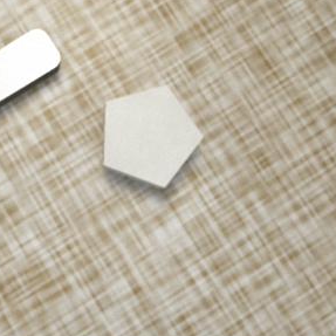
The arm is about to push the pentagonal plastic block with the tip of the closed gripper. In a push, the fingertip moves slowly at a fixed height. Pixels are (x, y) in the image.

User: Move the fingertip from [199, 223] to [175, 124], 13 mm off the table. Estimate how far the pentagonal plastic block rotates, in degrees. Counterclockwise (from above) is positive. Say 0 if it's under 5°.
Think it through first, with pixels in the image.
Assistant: In the image, it goes mostly up.
The center of mass is at [146, 137].
The push's line passes right of the center of mass.
Pushing up, right of the center of mass, turns it counterclockwise.
Answer: 37
